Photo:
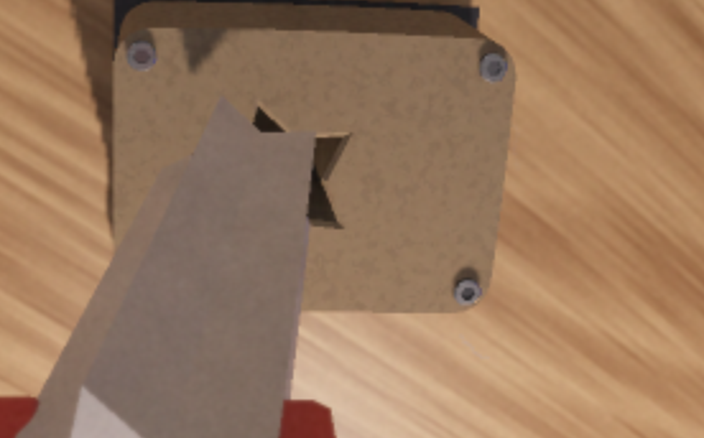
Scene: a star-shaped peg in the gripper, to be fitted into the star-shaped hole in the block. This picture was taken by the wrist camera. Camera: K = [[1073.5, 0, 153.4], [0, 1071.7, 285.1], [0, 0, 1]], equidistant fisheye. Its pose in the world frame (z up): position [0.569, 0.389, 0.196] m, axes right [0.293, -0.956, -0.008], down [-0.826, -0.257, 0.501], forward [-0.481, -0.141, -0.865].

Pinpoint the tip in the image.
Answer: (244, 174)

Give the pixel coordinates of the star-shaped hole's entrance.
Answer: (279, 179)

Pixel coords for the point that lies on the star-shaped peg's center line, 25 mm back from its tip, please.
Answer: (230, 220)

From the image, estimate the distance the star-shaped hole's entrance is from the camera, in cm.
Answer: 21.8 cm

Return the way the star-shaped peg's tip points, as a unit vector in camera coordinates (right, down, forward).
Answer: [0.17, -0.40, 0.90]

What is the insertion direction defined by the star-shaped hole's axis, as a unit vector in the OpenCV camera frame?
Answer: [0.01, -0.40, 0.92]

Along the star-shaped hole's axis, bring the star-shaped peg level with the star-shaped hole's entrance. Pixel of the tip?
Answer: (238, 147)

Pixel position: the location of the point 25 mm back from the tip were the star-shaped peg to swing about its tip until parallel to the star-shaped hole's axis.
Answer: (256, 220)

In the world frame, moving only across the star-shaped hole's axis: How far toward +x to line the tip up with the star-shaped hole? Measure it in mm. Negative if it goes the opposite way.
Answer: -3.9

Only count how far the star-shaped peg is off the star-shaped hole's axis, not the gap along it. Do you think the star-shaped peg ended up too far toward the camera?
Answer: Yes

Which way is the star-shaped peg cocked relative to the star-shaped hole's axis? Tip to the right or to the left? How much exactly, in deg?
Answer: 9 deg right

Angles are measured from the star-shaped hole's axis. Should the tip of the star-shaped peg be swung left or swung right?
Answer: It should be swung left.

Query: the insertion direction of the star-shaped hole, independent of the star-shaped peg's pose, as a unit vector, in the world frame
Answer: [-0.11, -0.03, -0.99]

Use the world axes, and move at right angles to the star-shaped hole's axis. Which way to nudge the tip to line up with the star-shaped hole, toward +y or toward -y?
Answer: -y

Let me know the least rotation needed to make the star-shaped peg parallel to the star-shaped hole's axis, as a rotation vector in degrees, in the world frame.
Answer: [9, 3, -1]
